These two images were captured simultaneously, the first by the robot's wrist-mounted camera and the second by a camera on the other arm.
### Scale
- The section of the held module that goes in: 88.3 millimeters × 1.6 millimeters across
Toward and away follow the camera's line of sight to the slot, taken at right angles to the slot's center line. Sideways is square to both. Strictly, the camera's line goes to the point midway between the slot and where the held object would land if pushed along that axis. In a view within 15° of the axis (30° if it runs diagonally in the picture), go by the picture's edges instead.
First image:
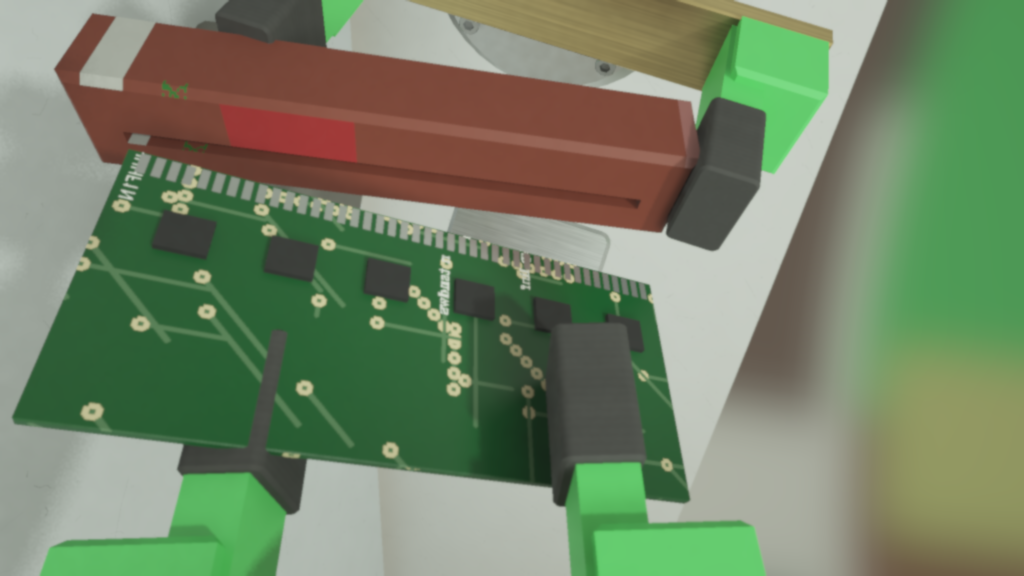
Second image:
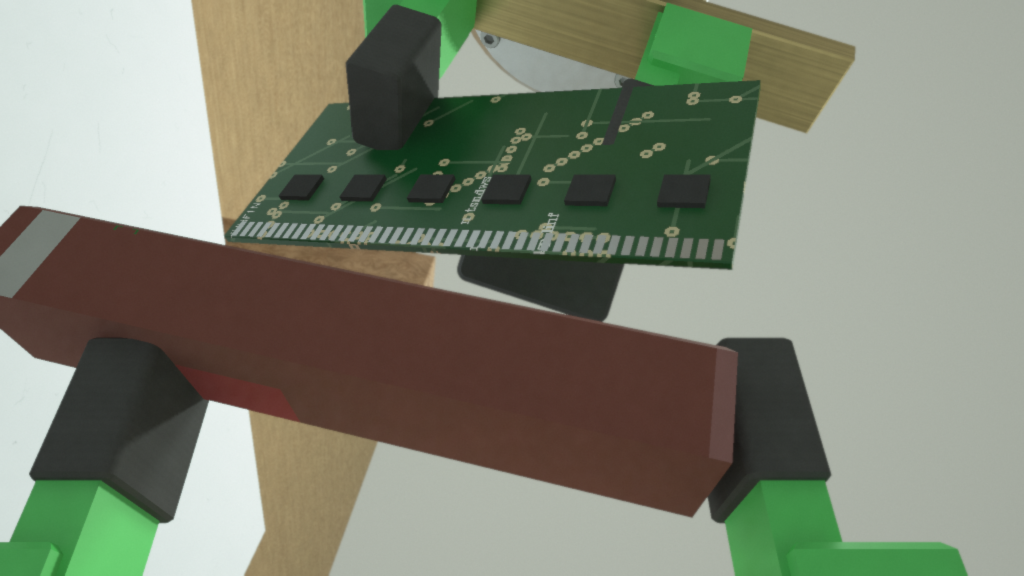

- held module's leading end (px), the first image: (426, 228)
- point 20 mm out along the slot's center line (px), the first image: (373, 264)
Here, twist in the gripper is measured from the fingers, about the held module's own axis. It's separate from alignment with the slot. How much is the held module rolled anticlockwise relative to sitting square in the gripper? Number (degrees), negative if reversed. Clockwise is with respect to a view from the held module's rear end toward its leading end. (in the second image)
-24
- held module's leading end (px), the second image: (434, 250)
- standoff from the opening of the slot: 11 mm
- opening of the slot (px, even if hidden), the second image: (363, 300)
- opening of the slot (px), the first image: (391, 172)
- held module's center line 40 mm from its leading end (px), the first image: (412, 462)
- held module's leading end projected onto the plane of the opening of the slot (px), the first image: (433, 178)
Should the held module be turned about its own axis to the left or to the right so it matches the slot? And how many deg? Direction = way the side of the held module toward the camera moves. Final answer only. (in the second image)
right, 16 deg
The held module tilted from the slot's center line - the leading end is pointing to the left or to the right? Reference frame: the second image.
left
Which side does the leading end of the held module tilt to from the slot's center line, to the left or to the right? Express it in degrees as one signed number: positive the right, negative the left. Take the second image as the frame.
-4
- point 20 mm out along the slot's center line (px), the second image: (408, 204)
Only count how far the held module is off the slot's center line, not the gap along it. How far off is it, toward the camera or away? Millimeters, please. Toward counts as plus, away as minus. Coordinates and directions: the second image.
+3 mm
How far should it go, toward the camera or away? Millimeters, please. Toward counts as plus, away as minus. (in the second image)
-3 mm
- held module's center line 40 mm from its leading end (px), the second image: (513, 99)
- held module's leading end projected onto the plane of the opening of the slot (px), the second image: (410, 309)
